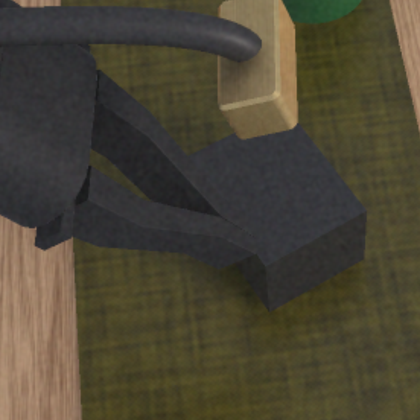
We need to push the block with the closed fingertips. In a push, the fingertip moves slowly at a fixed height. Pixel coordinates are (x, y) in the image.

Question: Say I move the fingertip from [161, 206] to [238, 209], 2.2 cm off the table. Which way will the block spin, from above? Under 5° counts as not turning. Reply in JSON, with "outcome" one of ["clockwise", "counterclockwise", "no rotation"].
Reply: {"outcome": "clockwise"}
